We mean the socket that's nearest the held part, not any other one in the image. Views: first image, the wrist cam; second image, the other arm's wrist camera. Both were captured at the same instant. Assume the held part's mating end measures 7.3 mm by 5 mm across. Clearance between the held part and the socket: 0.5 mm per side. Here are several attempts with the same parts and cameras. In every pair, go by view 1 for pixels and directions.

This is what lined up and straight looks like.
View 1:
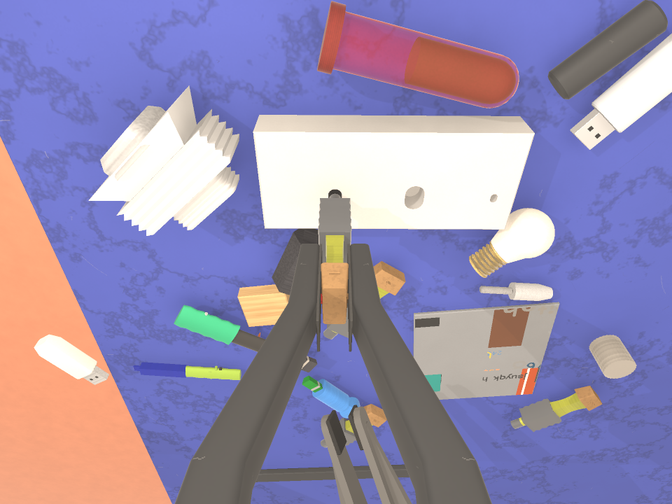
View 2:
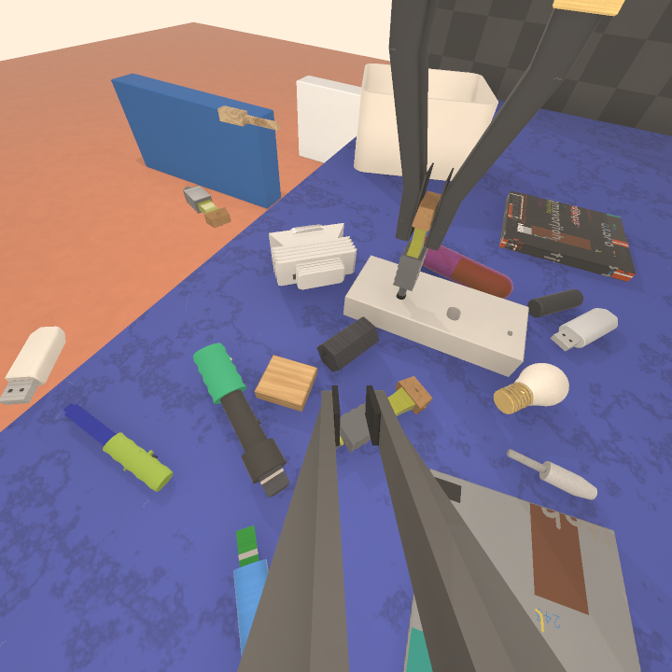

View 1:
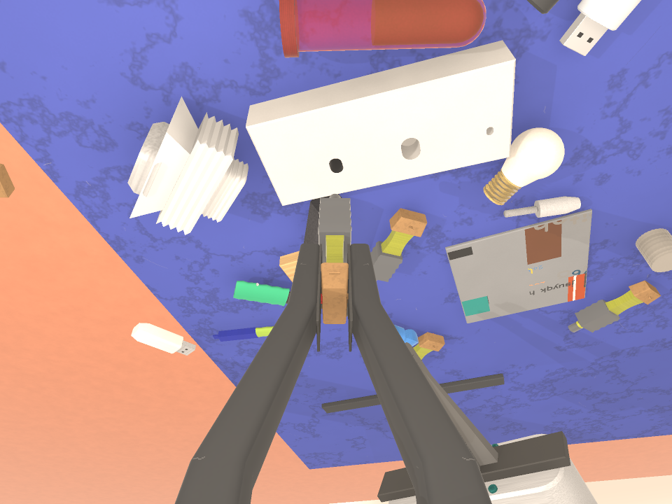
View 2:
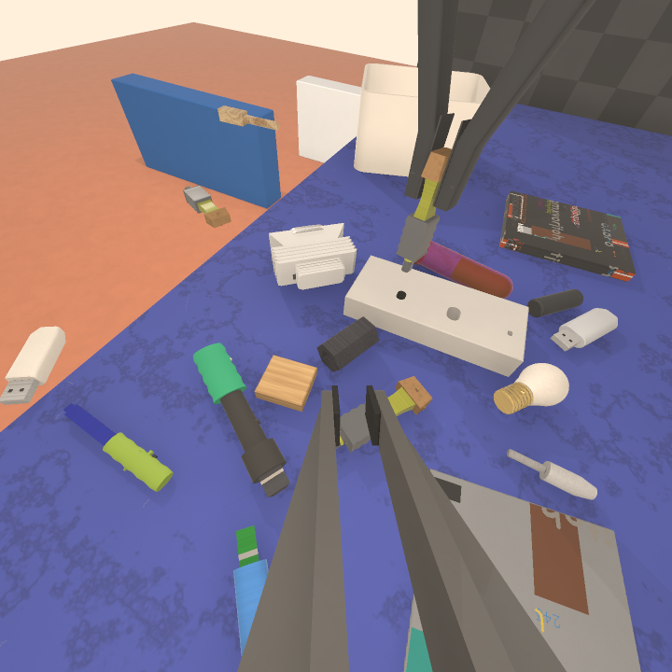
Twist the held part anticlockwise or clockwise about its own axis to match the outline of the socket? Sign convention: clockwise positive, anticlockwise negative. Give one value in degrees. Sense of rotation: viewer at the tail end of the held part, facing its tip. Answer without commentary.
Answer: -15

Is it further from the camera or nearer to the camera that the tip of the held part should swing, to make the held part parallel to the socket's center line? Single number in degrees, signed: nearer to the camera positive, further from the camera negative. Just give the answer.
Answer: 9
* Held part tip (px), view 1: [335, 200]
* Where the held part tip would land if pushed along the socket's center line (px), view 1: [333, 169]

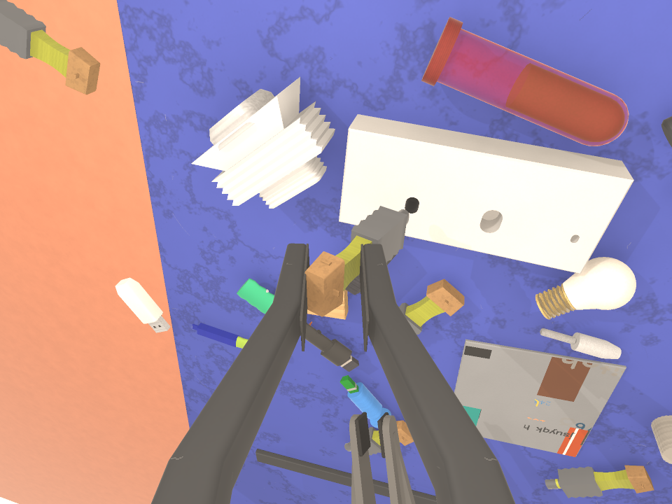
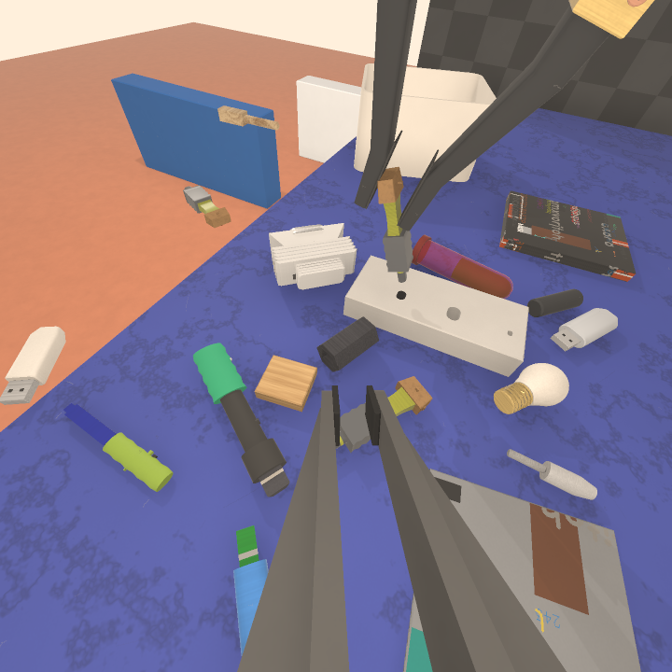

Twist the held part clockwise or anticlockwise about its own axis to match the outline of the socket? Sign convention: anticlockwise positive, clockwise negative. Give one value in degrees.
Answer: -4

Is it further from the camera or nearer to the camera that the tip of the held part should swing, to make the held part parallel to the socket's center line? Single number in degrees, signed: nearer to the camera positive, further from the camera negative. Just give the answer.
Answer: 1
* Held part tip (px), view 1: [403, 216]
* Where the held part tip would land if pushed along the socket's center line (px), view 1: [407, 202]
